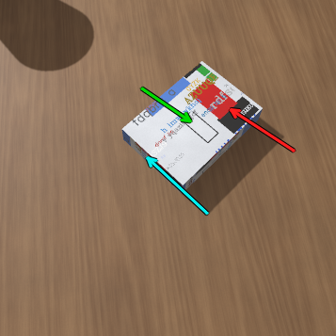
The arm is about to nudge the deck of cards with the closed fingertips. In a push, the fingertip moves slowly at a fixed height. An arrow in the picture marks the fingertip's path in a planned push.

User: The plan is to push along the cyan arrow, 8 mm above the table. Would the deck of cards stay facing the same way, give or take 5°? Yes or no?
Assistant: No
